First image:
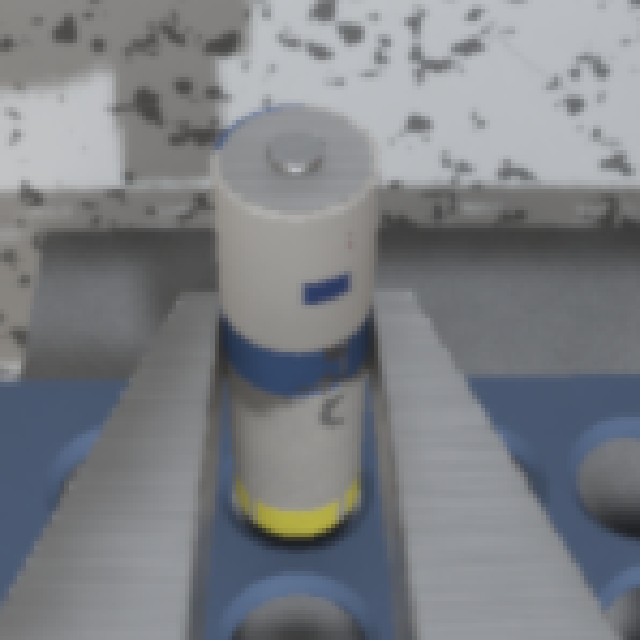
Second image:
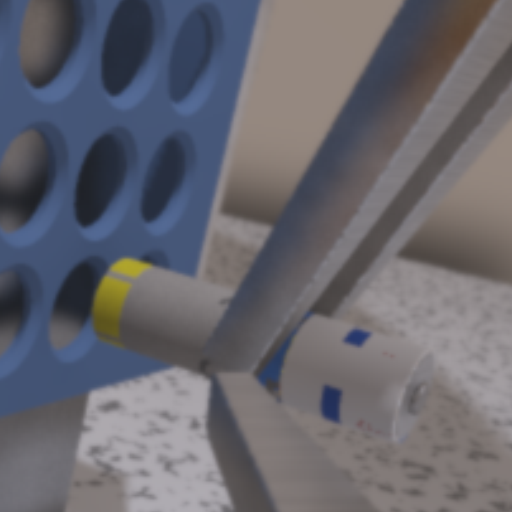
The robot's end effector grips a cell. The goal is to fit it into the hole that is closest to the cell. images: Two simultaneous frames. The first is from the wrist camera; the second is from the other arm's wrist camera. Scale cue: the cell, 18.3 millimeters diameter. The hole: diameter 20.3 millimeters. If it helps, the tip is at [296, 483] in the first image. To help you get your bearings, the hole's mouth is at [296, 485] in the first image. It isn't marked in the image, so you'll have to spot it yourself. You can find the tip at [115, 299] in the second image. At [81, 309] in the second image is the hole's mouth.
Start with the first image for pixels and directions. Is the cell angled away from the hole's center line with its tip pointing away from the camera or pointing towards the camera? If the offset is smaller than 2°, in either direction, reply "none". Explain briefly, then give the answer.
If it were straight, the cell would be seen about 32° from end-on
It's seen about 32° from end-on
Its tail end leans 32 - 32 = 0°
Answer: none
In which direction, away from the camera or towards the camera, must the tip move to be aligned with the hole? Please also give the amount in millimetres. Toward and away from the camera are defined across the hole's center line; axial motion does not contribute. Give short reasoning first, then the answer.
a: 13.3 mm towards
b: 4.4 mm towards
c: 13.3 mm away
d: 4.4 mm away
The first image: tip at [296, 483], hole at [296, 485]
The second image: tip at [115, 299], hole at [81, 309]
Let g be the gap along the axis, d the offset away from the first image's camera, and s the offset to the right in the first image
s ≈ 0.1 mm
In the first image it looks 0.3 mm out along the axis: 0.53 g + 0.85 d = 0.3
In the second image it looks 6.0 mm out along the axis: 0.87 g + 0.13 d - 0.48 s = 6.0
Solving: g = 7.6 mm, d = -4.4 mm
Answer: d
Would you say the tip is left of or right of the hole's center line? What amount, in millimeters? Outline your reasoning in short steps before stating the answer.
Tip at [296, 483], hole at [296, 485]
Gap along the axis ≈ 7.6 mm
Pushed straight in, it lands at [297, 509]
Its miss has a component of 0.5 px right
Scale that way ≈ 6.49 px/mm
Offset = 0.5 / 6.49 = 0.1 mm
Answer: 0.1 mm right
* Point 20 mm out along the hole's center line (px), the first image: [295, 410]
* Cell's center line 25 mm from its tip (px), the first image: [296, 382]
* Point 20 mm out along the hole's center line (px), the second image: [160, 336]
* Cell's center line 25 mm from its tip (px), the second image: [219, 333]
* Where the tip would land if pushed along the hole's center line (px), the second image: [85, 290]
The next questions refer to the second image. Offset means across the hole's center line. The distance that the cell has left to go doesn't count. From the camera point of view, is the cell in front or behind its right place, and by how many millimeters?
In front, 1.2 mm
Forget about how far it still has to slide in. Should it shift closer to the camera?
No
